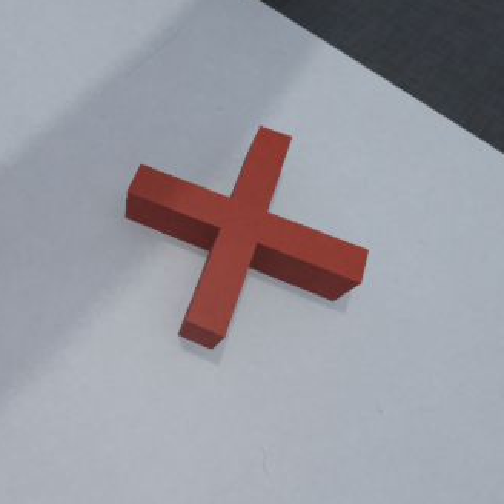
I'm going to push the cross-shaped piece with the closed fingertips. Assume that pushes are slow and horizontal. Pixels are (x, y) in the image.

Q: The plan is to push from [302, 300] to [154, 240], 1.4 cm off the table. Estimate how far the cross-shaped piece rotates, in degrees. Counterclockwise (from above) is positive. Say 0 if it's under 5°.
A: -42
